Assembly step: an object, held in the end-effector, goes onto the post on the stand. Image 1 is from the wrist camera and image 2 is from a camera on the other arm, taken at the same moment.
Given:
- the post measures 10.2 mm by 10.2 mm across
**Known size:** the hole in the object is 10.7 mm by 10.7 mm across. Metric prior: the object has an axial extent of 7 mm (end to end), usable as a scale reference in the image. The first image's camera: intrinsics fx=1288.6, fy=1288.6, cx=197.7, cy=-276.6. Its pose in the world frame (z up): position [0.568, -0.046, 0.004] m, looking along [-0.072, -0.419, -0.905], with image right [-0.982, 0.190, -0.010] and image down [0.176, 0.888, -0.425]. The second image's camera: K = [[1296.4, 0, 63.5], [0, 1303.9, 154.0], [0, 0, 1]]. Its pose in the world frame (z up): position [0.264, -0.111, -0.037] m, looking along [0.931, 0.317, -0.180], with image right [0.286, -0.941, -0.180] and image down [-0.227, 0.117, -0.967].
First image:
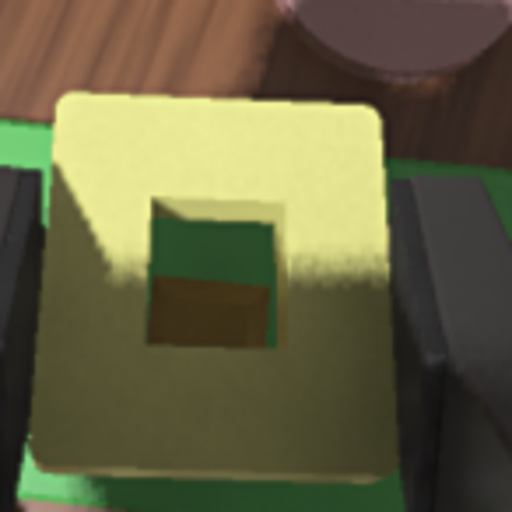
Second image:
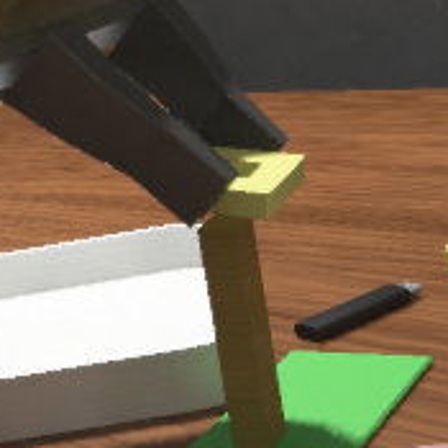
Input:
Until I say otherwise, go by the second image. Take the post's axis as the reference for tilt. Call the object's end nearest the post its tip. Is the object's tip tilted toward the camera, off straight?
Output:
No.
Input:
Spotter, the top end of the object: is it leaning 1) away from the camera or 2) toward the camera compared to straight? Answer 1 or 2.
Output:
2
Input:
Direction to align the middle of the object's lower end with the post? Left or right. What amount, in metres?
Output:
0.0037 m left
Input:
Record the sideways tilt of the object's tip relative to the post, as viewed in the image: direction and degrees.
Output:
Left, 7°
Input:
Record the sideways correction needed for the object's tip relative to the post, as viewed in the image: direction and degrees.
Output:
Right, 7°
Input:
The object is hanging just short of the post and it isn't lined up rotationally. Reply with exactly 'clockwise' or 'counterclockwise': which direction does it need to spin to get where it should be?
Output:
clockwise
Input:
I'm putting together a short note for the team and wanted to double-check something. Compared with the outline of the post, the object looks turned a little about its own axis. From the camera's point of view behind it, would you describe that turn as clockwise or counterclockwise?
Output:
Counterclockwise
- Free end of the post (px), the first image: (205,346)
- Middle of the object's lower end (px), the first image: (210,288)
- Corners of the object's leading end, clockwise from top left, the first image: (58,117), (365,130), (384,484), (29,473)
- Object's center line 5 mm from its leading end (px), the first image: (215,275)
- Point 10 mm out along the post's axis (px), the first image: (205,347)
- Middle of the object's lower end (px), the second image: (235,194)
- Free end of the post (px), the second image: (223,216)
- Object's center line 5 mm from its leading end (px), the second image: (234,174)
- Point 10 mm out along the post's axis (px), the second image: (217,177)
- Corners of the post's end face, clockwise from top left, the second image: (204,221), (217,213), (242,212), (230,220)
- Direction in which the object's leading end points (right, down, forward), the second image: [0.07, 0.94, 0.33]
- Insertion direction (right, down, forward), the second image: [0.18, 0.97, 0.18]
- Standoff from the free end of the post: 0.0057 m
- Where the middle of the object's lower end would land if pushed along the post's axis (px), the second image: (239,216)
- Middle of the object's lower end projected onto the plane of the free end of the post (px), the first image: (210,290)
